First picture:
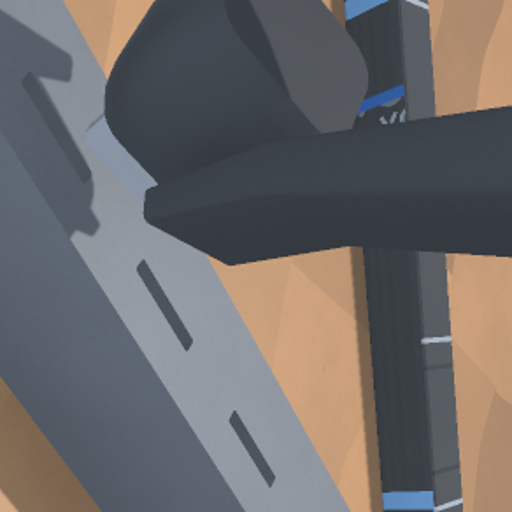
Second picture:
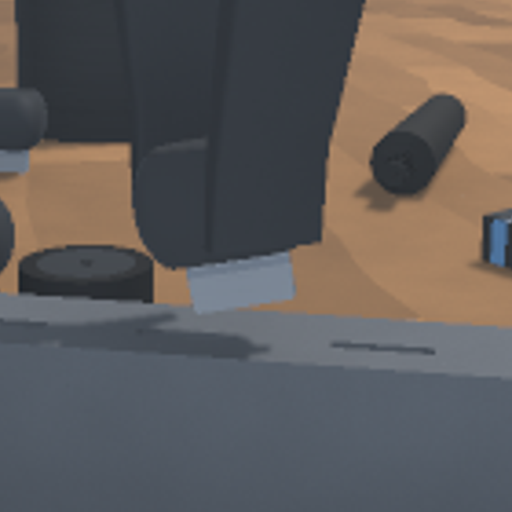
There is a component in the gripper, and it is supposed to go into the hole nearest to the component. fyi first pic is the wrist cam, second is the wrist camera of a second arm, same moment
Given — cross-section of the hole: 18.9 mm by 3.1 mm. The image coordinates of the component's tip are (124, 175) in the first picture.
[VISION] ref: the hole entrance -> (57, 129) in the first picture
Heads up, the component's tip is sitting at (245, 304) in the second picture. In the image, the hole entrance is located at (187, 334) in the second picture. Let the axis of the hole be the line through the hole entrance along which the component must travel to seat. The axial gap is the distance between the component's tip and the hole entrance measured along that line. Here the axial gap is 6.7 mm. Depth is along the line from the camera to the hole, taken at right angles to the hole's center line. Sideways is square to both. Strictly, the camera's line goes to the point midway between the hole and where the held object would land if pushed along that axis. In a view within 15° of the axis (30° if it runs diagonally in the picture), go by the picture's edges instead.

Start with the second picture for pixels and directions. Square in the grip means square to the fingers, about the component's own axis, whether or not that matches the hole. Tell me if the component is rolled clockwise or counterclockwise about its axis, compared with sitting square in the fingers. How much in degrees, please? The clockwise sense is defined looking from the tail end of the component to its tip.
clockwise, 30°
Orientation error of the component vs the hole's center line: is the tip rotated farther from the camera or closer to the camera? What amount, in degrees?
closer, 6°
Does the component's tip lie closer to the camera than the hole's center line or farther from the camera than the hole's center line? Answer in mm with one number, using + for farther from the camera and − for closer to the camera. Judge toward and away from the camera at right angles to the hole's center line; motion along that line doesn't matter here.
-2.9
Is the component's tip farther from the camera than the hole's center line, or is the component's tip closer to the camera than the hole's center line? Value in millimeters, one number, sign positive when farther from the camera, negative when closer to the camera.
-2.9
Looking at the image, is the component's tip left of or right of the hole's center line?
right
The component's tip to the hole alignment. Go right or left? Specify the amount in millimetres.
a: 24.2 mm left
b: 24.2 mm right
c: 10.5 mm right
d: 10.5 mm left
d
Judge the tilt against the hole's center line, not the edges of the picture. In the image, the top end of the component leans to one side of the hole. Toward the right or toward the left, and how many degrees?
Toward the left, 11°
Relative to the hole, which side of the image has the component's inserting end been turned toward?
Right
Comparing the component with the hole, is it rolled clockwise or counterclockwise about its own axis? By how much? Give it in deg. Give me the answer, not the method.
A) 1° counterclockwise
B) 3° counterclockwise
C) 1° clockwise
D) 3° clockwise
B
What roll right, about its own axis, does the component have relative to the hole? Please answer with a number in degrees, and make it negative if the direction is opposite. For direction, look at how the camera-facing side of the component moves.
3
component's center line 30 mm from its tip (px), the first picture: (298, 41)
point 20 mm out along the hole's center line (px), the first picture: (167, 71)
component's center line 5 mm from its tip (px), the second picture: (240, 278)
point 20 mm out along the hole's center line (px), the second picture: (188, 229)
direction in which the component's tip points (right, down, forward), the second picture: [0.17, 0.98, 0.14]
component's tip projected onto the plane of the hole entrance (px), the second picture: (245, 340)
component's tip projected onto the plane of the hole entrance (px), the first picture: (90, 189)
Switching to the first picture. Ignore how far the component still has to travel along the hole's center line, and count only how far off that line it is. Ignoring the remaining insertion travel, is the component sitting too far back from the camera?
Yes.
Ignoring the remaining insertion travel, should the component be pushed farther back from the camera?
No.
